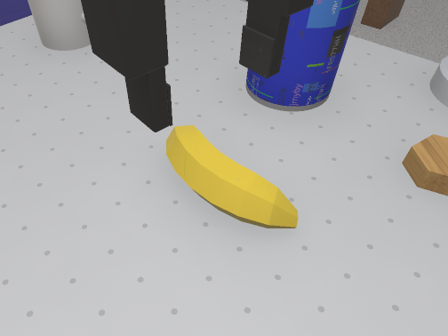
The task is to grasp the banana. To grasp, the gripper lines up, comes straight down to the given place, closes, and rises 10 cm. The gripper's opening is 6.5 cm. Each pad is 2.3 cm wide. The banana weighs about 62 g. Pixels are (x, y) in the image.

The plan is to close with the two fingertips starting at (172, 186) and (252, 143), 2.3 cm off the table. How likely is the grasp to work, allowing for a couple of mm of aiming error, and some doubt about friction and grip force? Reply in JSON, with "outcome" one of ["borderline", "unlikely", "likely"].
{"outcome": "borderline"}
